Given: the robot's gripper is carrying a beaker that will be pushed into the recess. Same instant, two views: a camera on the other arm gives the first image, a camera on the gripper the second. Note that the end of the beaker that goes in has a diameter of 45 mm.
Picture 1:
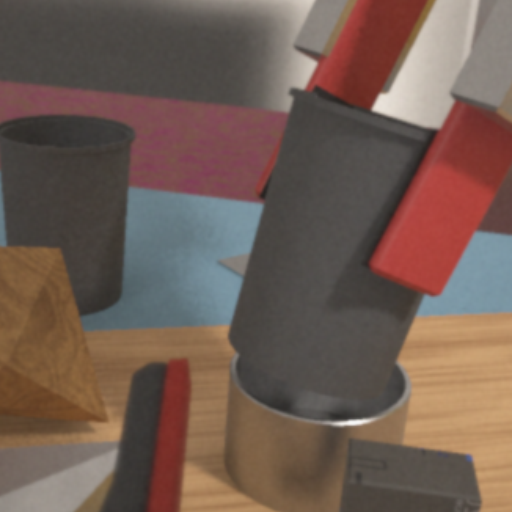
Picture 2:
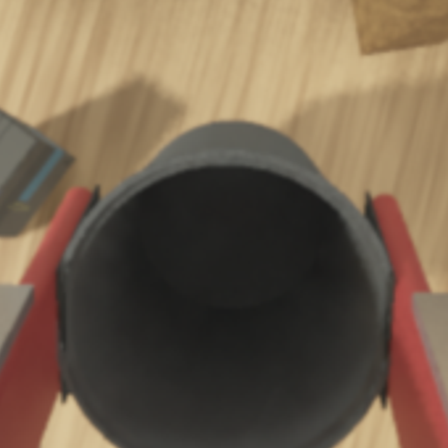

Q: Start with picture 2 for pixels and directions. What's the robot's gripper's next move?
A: Swing the beaker's rear end 15° toward the top of the picture, pivoting on its tip. Shift the beaker 1 mm to the right and 6 mm toward the bottom of the picture. Then push it straight in.

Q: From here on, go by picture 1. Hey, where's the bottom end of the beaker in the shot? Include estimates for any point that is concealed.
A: [306, 358]

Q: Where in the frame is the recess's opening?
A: [320, 371]

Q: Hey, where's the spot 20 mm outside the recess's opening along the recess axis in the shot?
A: [327, 307]

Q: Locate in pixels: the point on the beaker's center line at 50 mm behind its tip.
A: [365, 186]

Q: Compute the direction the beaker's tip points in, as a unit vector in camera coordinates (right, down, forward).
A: [-0.29, 0.93, 0.21]

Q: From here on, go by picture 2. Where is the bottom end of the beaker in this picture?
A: [232, 216]

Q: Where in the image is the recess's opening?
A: [239, 244]

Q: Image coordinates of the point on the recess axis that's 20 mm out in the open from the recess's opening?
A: [237, 243]

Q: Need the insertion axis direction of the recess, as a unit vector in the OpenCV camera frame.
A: [-0.01, 0.16, 0.99]

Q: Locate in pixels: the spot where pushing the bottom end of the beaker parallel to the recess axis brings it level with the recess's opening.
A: [233, 217]

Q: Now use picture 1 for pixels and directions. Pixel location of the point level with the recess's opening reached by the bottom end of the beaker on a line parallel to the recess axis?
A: [303, 378]

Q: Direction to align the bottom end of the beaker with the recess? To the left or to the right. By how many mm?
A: right, 4 mm

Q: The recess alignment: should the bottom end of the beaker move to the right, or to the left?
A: right
